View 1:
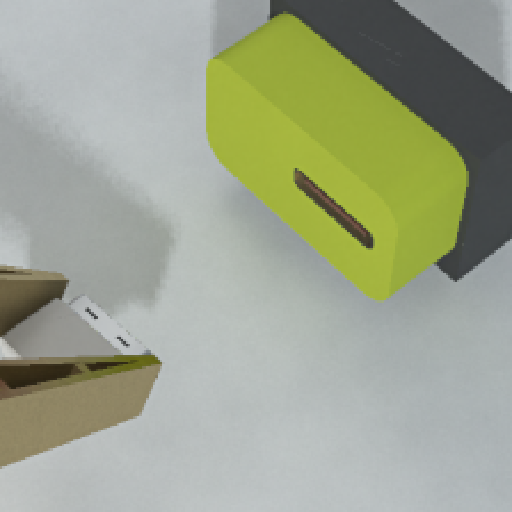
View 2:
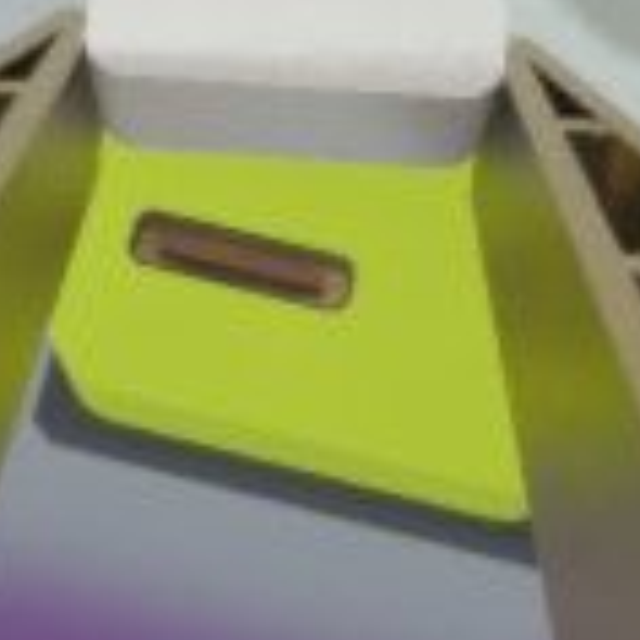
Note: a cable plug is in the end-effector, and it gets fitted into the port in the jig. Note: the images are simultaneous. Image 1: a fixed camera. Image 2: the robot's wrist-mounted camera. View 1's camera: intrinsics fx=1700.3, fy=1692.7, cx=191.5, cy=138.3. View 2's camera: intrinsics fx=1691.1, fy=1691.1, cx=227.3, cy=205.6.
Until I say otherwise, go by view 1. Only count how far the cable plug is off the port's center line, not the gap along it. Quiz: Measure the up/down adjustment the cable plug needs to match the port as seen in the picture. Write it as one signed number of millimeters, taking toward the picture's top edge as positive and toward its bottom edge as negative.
-8 mm
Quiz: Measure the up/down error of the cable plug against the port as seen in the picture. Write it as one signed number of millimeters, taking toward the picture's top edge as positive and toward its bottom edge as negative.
+8 mm
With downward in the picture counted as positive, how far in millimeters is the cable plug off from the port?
-8 mm
